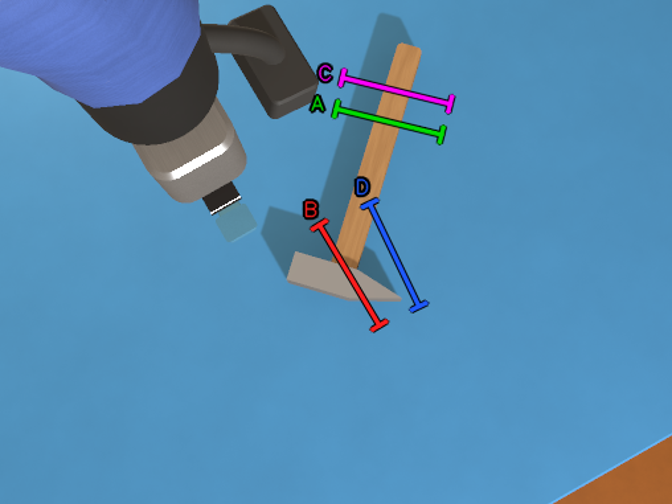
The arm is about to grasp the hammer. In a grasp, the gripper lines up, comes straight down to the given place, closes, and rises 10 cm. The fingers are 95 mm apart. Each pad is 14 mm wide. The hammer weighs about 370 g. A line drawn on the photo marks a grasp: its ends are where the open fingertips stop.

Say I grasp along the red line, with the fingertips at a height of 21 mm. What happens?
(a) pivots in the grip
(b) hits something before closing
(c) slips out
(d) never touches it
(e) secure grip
e
